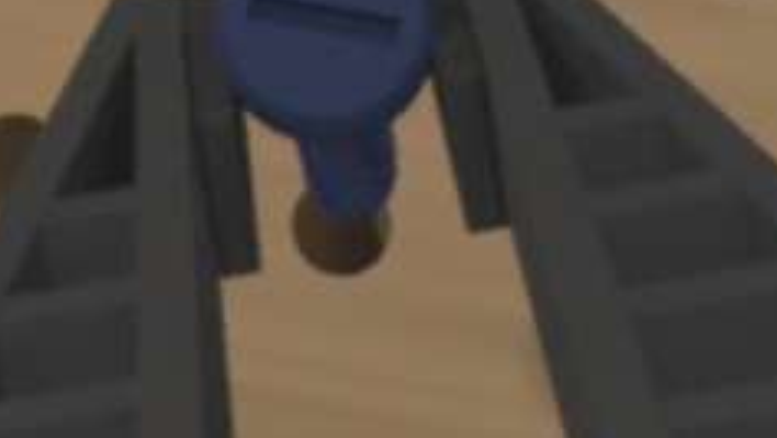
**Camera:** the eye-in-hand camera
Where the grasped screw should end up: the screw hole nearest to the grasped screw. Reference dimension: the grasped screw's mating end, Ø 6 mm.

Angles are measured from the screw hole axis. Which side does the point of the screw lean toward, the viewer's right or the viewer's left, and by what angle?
The viewer's left, 11.0°

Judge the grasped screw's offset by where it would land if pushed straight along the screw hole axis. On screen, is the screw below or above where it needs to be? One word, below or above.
above

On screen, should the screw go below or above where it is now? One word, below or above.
below

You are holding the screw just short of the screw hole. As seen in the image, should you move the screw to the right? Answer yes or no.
No

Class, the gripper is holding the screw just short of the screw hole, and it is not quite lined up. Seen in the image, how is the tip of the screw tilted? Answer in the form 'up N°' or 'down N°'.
down 10.7°
